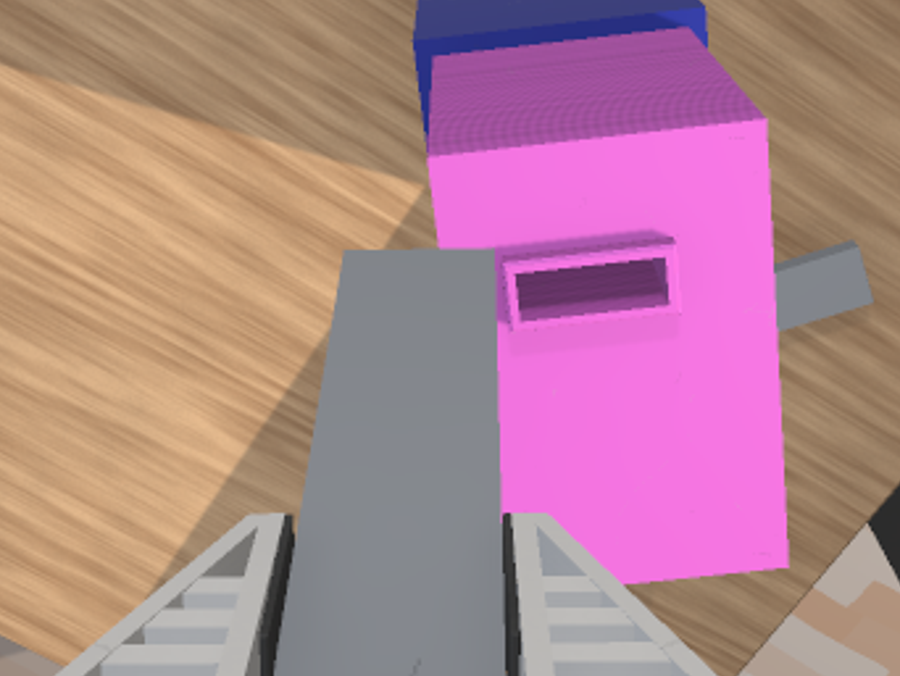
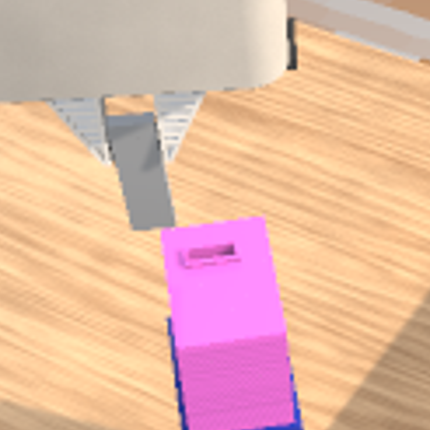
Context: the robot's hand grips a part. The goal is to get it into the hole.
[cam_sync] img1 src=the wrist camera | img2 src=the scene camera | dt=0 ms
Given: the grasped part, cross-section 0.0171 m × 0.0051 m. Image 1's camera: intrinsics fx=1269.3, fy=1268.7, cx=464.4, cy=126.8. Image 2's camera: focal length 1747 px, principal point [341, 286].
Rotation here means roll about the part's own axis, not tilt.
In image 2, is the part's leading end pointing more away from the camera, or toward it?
away
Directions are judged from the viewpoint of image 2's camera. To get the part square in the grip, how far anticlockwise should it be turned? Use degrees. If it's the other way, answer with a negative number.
-2
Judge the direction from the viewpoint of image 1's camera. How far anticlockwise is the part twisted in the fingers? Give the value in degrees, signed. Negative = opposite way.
2
